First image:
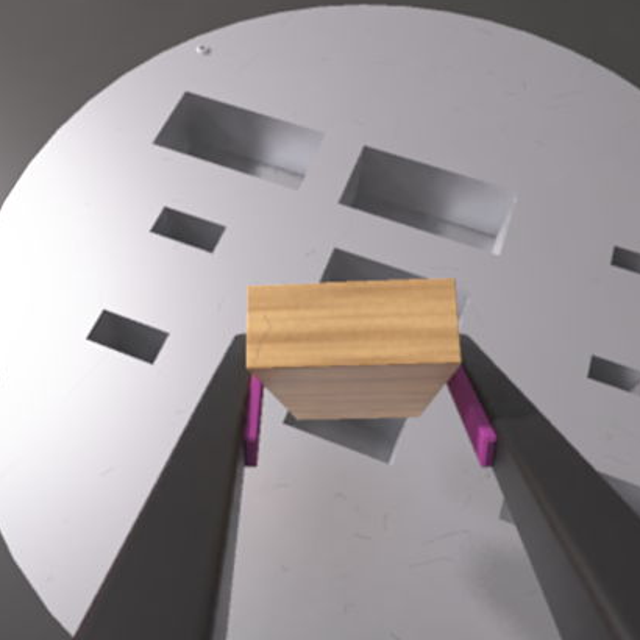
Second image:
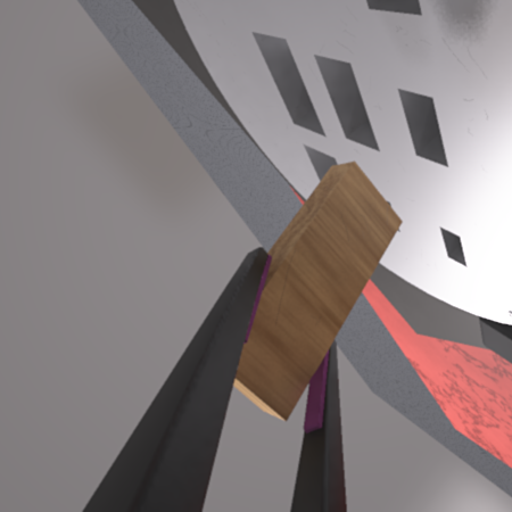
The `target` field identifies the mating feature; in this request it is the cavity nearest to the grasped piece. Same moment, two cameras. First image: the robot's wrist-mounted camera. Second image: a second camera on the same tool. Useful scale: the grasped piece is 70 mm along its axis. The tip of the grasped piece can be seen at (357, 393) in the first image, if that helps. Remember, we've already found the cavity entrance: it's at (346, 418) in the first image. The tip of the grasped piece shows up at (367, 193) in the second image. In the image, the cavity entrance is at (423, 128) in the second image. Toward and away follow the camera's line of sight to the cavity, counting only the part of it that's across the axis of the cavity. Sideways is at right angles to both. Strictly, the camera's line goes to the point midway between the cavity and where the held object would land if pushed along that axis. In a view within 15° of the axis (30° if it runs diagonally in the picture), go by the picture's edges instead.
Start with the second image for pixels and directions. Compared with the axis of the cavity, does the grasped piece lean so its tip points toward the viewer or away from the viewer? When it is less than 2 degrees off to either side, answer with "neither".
Away
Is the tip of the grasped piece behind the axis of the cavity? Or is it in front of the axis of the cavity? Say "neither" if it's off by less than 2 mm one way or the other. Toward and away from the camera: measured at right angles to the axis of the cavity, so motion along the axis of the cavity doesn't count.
In front
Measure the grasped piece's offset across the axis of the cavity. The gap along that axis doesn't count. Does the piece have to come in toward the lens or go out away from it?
out
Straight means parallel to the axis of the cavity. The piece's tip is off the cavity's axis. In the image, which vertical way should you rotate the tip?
Down
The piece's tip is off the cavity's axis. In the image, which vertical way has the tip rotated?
Up
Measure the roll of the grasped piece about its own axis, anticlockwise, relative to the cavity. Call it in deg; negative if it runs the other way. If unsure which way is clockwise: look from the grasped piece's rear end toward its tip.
21
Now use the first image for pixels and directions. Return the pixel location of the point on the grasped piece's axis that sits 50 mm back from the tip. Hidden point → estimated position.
(353, 351)
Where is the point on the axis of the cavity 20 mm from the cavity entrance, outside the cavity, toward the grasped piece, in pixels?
(351, 392)
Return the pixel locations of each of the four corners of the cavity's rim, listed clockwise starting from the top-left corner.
(302, 374), (409, 413), (392, 465), (282, 423)
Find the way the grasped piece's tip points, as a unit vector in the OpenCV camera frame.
[0.10, 0.26, 0.96]
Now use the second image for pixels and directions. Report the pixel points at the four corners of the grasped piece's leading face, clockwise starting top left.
(331, 165), (354, 160), (403, 221), (378, 223)
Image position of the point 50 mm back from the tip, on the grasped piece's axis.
(283, 322)
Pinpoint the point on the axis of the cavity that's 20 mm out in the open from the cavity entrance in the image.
(388, 162)
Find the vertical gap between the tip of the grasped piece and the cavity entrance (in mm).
36.3 mm
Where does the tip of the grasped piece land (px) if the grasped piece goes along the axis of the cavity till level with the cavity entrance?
(435, 128)
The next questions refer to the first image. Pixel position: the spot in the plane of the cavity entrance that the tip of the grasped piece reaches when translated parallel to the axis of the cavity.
(345, 440)
